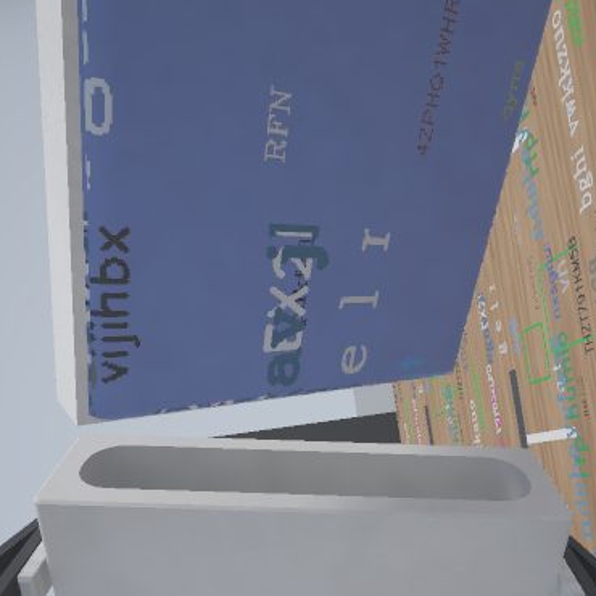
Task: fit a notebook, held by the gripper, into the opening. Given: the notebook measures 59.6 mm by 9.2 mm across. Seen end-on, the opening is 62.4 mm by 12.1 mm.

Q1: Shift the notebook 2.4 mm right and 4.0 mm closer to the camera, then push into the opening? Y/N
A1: No. Swing the notebook's tail end 6° left, pivoting on its tip. Turn it 36° clockwise, as seen from its tail end. Then make that move, and push it straight in.
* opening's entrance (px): [306, 471]
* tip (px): [291, 384]
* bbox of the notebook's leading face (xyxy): [68, 361, 444, 420]
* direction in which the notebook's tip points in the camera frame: [-0.14, 0.87, 0.47]
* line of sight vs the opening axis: 60°
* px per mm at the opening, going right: 7.1
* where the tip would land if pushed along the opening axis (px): [290, 457]
